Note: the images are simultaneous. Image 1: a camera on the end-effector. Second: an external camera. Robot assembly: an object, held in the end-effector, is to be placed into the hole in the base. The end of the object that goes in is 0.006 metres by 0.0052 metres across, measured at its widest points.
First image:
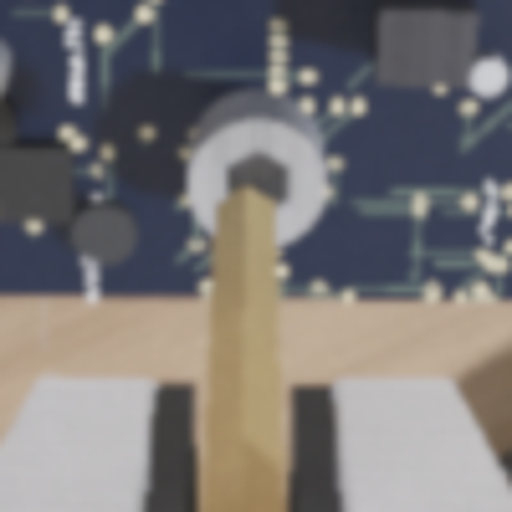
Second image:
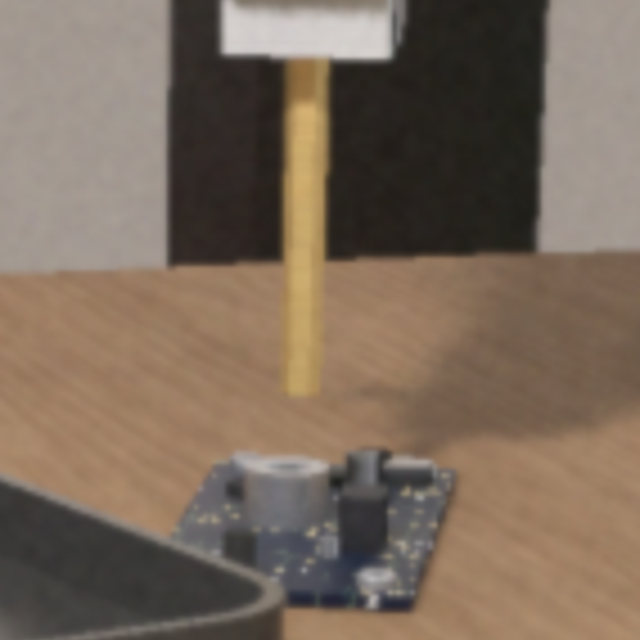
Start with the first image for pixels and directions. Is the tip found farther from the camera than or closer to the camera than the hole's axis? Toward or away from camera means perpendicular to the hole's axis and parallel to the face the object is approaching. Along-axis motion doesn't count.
Closer

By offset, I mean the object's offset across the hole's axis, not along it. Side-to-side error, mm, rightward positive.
-1.1 mm

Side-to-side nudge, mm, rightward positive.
1.1 mm

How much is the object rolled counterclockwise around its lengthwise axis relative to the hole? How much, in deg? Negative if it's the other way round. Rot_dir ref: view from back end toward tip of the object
0.4

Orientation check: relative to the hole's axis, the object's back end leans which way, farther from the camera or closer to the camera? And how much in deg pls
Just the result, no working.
0.0 degrees
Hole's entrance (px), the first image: (257, 186)
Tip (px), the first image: (245, 217)
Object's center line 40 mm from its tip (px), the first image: (243, 468)
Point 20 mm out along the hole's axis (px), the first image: (257, 282)
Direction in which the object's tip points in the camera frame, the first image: [0.03, -0.56, 0.83]
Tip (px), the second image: (300, 393)
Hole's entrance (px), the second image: (287, 466)
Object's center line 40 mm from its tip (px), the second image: (306, 119)
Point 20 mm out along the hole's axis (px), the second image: (290, 332)
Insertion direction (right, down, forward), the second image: [-0.02, 0.93, 0.37]
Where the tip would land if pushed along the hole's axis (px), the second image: (299, 465)
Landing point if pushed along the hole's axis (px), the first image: (245, 169)
